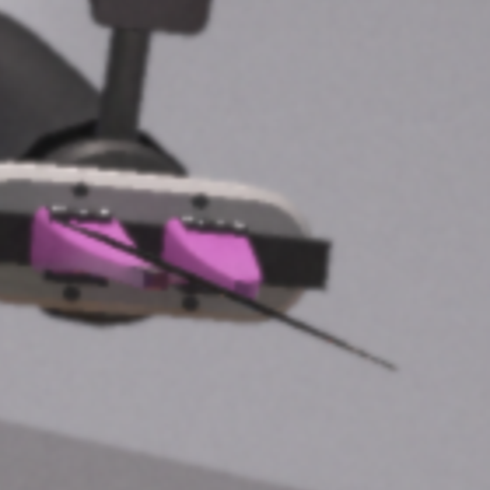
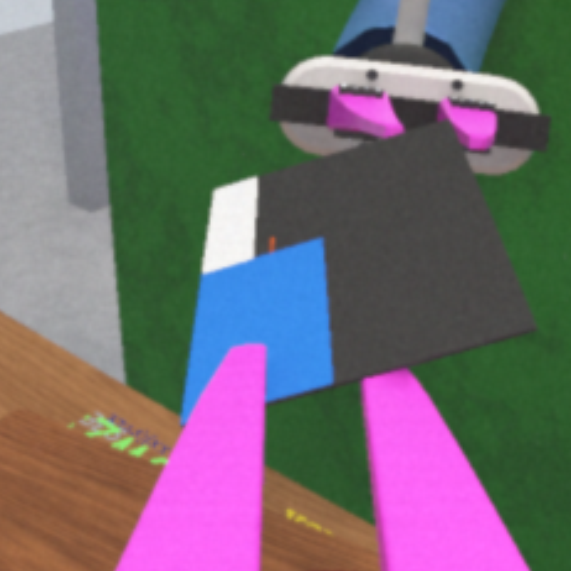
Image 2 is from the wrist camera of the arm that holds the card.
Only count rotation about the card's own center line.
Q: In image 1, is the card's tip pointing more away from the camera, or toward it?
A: toward
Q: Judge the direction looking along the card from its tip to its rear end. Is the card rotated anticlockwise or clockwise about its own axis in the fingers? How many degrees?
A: 19° clockwise
